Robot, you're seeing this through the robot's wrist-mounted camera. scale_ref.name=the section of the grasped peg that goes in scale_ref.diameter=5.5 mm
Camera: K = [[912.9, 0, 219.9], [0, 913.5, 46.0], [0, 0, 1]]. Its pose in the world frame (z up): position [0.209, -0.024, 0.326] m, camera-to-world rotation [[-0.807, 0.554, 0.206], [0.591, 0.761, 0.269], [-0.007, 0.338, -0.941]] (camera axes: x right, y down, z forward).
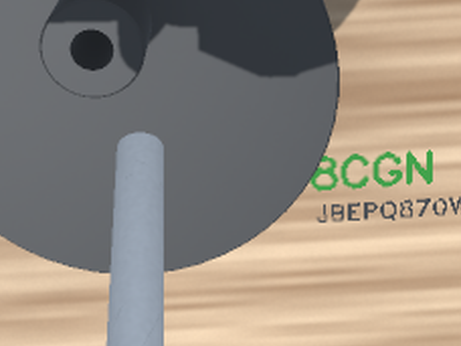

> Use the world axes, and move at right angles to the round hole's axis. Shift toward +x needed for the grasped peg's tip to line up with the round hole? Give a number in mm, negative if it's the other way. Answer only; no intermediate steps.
3.9

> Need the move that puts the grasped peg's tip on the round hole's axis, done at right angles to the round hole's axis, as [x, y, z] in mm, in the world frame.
[3.9, -8.7, 0.0]

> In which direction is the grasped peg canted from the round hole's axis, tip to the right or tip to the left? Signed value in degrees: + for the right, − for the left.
-9

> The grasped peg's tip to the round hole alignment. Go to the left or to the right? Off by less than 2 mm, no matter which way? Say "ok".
Left

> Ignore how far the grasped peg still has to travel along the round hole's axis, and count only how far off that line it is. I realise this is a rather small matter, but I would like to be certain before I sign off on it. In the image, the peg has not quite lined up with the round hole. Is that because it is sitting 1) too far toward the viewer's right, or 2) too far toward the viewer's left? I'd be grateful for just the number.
1

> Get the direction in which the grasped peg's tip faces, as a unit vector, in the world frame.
[-0.15, -0.30, -0.94]

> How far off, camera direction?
1.9 mm too far from the camera.

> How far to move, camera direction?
1.9 mm toward the camera.

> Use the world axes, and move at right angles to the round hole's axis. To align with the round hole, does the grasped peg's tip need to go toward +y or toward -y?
-y

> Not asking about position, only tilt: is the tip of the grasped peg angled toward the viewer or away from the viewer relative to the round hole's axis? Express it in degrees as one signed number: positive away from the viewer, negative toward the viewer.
-18

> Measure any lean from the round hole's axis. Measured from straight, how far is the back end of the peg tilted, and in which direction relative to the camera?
18°, away from the camera
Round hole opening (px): (91,50)
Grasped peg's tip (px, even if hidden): (140,145)
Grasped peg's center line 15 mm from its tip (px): (137,247)
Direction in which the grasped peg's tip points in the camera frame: [-0.05, -0.64, 0.77]
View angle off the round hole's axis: 22°
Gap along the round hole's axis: 19.9 mm
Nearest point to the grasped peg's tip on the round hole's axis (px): (67,108)
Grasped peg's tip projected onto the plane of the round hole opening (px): (153,82)
